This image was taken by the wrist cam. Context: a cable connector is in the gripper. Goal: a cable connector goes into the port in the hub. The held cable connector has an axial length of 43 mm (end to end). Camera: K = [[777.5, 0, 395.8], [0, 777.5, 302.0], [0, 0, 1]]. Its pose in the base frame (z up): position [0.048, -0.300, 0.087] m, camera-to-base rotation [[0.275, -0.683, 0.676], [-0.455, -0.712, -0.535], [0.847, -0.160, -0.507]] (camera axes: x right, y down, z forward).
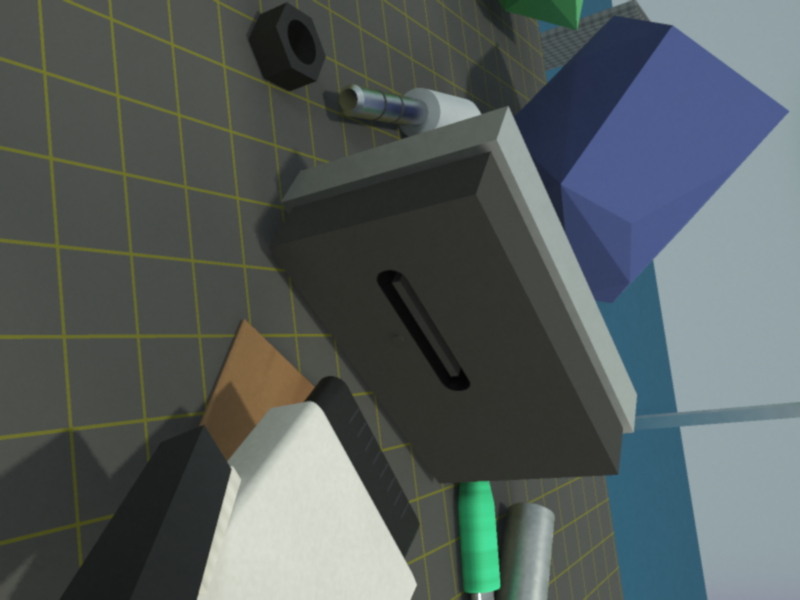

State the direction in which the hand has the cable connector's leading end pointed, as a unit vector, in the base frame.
[0.97, -0.24, -0.02]
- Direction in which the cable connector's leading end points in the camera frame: [0.36, -0.49, 0.79]

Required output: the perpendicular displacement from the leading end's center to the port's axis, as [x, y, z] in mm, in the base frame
[0.0, -2.3, 0.2]
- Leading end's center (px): (371, 456)
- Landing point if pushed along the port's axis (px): (418, 325)

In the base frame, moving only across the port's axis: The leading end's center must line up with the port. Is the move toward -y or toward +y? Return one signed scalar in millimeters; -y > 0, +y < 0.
2.3
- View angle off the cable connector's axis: 48°

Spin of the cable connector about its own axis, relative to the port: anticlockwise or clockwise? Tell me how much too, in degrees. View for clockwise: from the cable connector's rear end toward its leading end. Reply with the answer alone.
Anticlockwise, 2°

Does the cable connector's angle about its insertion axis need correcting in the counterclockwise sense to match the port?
No.

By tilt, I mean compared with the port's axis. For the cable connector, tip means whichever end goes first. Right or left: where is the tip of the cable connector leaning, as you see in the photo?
right

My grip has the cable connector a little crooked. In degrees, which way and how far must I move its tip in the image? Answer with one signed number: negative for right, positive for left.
8°
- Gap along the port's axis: 28.3 mm

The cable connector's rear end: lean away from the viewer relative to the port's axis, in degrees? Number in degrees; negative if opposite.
-11

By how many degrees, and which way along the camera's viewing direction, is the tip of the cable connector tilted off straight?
11° away from the camera

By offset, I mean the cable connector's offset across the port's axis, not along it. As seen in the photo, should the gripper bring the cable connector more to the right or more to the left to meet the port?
It should bring it more to the right.

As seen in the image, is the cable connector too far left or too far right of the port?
Too far left
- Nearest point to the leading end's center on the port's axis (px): (379, 465)

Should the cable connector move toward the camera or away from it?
away

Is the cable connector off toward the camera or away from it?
toward

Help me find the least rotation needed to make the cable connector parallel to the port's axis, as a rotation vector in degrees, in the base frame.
[0, -1, 14]
